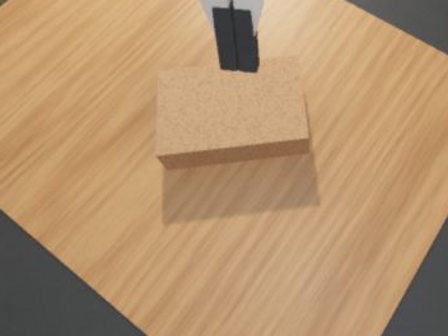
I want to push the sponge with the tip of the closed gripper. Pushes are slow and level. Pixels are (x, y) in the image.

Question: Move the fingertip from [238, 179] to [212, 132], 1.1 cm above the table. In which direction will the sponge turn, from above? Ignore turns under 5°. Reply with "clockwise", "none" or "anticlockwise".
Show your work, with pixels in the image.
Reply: In the image, it goes mostly up.
The center of mass is at [234, 111].
The push's line passes left of the center of mass.
Pushing up, left of the center of mass, turns it clockwise.
Answer: clockwise
